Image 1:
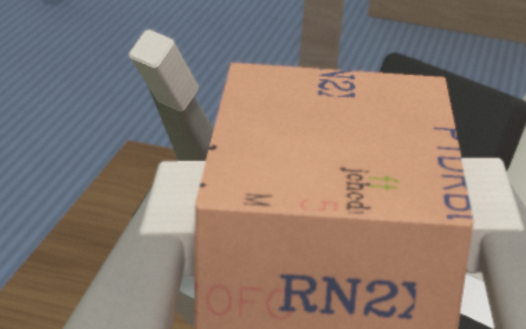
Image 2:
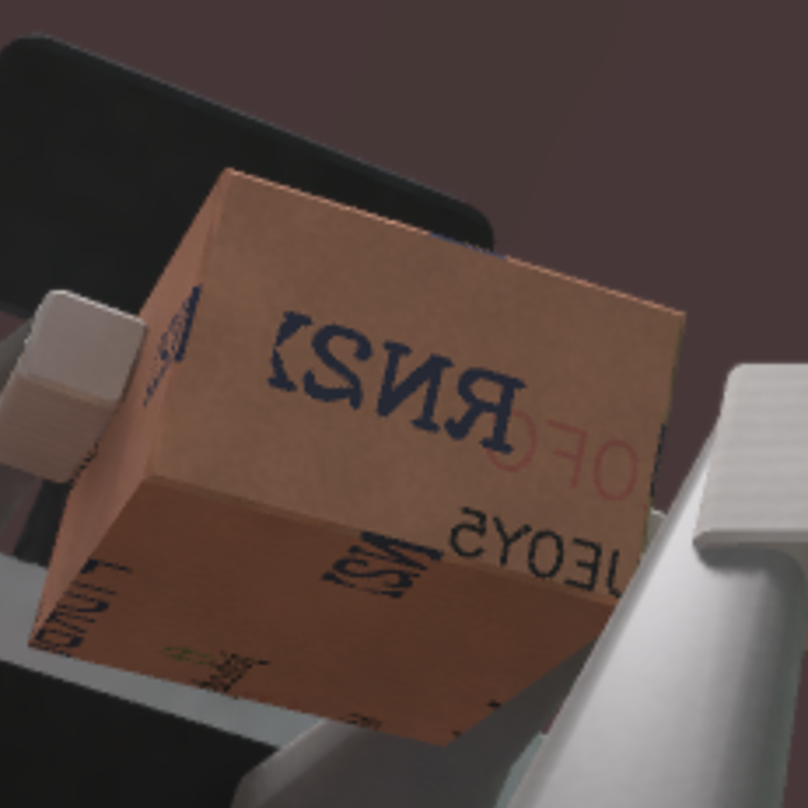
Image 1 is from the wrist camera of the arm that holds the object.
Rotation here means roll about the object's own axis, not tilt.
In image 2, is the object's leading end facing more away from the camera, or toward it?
toward

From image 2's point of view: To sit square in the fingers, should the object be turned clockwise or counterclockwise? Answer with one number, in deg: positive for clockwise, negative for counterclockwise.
4

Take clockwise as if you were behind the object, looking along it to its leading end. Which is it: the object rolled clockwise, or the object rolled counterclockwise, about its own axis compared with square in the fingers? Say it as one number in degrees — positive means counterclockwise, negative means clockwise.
-4

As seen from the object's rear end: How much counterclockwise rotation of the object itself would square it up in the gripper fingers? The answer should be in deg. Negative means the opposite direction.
4

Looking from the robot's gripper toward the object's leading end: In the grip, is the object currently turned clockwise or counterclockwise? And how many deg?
clockwise, 4 deg
